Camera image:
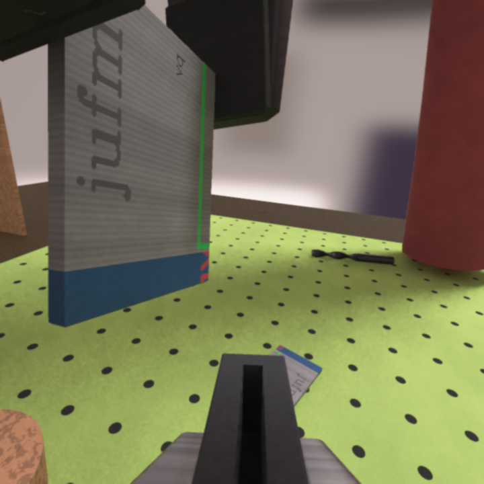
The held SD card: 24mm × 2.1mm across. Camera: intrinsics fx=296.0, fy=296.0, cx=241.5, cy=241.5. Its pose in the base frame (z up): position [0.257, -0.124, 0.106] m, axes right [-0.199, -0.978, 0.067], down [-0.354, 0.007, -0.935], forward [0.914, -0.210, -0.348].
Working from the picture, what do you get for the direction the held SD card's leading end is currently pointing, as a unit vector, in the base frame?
[-0.28, 0.03, -0.96]
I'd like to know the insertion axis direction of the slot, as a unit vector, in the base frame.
[-0.25, 0.00, -0.97]
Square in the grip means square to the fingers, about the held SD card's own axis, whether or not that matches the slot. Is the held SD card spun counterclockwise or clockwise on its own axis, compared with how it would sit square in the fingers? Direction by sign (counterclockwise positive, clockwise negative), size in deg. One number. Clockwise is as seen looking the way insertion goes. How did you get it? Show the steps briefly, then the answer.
Across its leading end, its midline runs from (144, 295) to (158, 297)
Square in the fingers, that would run from (144, 295) to (158, 297)
So it's rolled about 0°
=> 0
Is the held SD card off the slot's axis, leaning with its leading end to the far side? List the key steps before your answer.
If it were straight, the held SD card would be seen about 73° from end-on
It's seen about 76° from end-on
Its back end leans 76 - 73 = 3° to the far side, so its leading end points to the near side
=> no
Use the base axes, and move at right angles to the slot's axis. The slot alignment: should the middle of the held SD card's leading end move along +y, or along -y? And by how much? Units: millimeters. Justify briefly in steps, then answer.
Move right ≈ 12.6 mm, along [-0.08, -1.00, 0.02]
Move to the far side ≈ -1.6 mm, along [0.97, -0.08, -0.24]
y: 12.6 × -1.0 + -1.6 × -0.08 = -12.5 mm
=> 12.5 mm -y
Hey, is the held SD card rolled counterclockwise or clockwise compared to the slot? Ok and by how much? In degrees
21° clockwise
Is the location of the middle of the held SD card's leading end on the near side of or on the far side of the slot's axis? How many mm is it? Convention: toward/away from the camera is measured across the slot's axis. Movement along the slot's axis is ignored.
1.6 mm to the far side
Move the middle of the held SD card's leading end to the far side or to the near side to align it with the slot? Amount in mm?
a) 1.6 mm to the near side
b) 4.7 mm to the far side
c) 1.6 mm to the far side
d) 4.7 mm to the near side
a
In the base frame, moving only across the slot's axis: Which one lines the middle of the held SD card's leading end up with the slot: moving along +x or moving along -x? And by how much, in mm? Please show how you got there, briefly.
Move right ≈ 12.6 mm, along [-0.08, -1.00, 0.02]
Move to the far side ≈ -1.6 mm, along [0.97, -0.08, -0.24]
x: 12.6 × -0.08 + -1.6 × 0.97 = -2.6 mm
=> 2.6 mm -x
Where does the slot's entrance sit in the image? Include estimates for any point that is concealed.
(251, 416)
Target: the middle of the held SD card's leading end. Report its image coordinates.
(151, 296)
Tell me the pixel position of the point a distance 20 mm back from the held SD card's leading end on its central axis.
(155, 130)
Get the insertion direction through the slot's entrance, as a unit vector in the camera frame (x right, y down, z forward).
[-0.02, 0.99, 0.11]
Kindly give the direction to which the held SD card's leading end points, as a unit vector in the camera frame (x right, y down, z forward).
[-0.04, 1.00, 0.07]
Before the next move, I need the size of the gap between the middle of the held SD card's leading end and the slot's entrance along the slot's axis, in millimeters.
15.6
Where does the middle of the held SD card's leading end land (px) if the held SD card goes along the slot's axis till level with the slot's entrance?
(153, 414)
